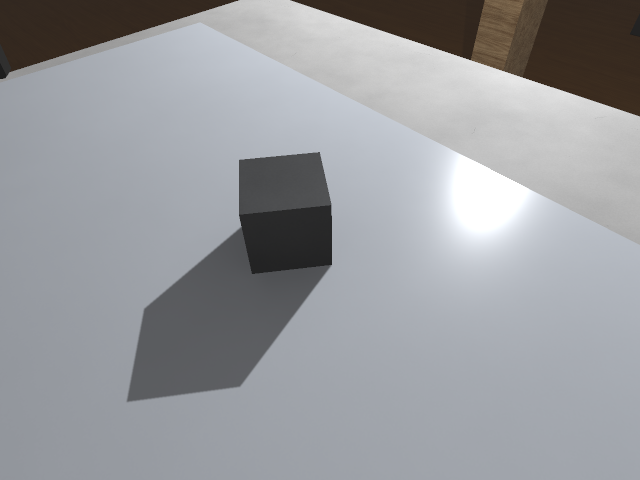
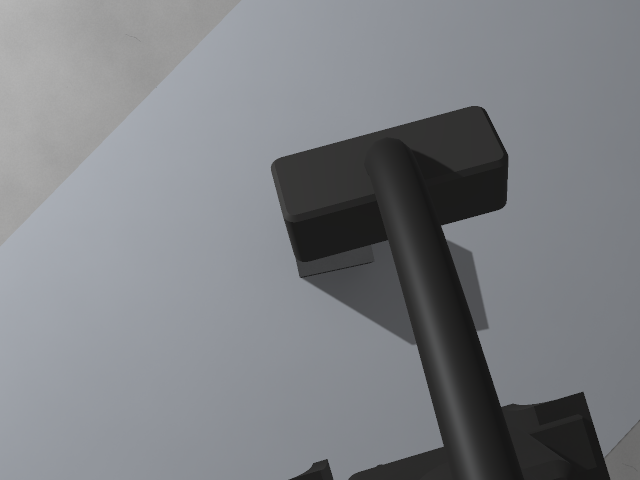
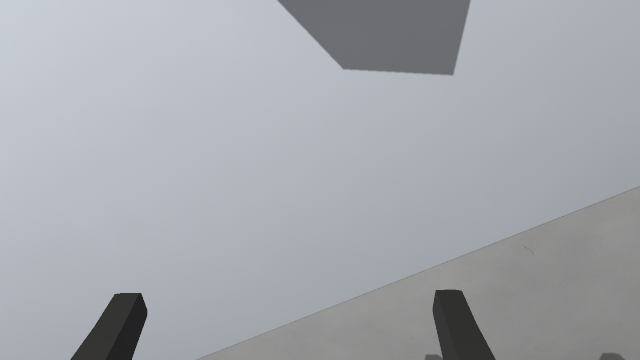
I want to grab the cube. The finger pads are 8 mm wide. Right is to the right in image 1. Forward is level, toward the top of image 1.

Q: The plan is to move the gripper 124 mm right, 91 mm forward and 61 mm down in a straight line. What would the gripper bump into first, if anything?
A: The cube
